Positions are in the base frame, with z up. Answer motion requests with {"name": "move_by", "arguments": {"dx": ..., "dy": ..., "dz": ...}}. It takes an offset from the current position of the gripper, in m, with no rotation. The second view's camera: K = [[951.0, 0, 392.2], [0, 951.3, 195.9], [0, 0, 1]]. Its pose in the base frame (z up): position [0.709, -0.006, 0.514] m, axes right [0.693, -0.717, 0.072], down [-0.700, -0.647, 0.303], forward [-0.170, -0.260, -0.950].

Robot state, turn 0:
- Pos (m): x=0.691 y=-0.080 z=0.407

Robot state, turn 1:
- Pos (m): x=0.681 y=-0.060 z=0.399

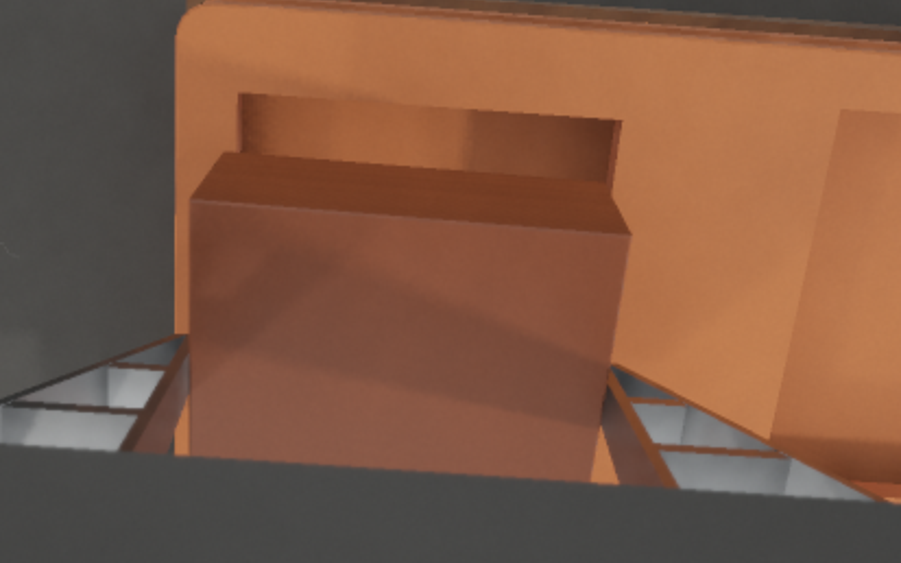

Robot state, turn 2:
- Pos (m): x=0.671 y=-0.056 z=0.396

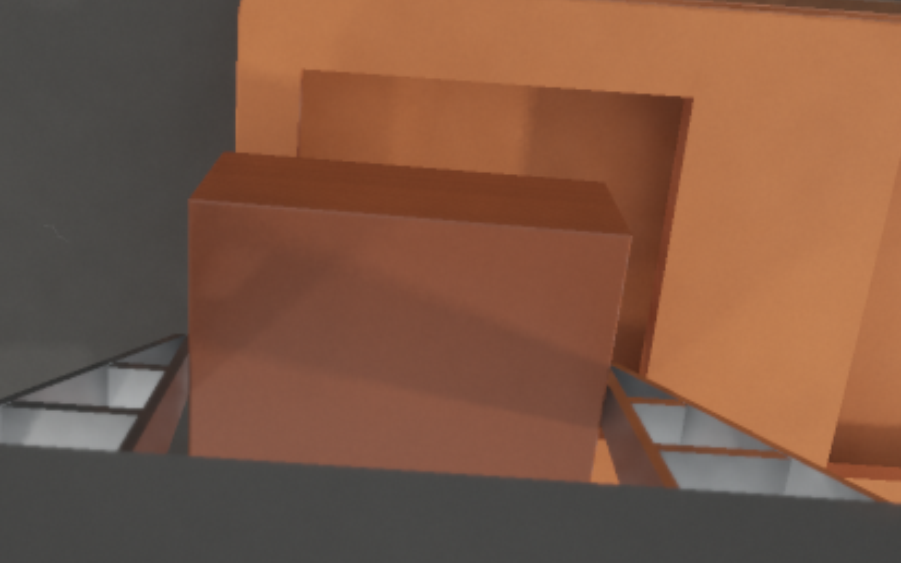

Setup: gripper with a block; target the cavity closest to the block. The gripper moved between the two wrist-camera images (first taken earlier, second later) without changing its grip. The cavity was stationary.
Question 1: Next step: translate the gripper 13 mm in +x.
{"name": "move_by", "arguments": {"dx": 0.013, "dy": 0.000, "dz": 0.000}}
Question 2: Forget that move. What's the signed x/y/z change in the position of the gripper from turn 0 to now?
x=-0.020 y=0.024 z=-0.011
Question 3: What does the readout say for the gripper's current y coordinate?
-0.056
